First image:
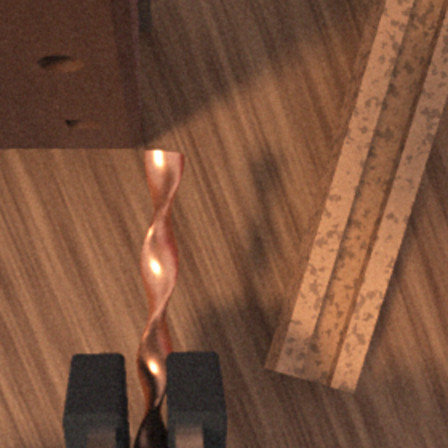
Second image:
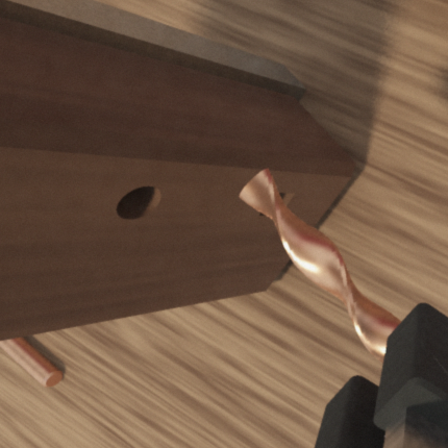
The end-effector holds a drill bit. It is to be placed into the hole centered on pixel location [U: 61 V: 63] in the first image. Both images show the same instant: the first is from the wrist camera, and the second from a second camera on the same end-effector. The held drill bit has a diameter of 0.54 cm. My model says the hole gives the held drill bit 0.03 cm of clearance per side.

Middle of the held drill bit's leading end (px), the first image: (164, 152)
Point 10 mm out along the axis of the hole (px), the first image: (65, 147)
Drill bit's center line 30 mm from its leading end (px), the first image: (154, 376)
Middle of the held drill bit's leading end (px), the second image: (254, 183)
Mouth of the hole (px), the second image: (139, 203)
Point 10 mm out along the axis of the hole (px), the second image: (185, 257)
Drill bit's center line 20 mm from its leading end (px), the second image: (357, 303)
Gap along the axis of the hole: 9.9 mm
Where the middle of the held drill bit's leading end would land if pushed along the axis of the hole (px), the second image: (206, 129)
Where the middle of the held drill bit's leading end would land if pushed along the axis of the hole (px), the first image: (163, 73)
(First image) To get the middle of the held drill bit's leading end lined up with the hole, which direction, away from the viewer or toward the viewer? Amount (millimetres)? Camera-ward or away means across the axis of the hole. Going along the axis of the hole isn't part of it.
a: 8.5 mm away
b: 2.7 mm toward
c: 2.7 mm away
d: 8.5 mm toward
b
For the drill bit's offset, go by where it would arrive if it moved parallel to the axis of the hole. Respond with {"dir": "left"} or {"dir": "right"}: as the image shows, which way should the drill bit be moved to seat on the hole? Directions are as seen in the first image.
{"dir": "left"}
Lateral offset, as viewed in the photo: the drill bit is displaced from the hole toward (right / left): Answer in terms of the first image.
Right
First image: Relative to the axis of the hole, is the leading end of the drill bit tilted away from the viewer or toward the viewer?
Toward
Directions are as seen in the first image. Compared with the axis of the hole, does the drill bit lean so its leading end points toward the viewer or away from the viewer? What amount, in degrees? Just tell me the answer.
Toward, 5 degrees
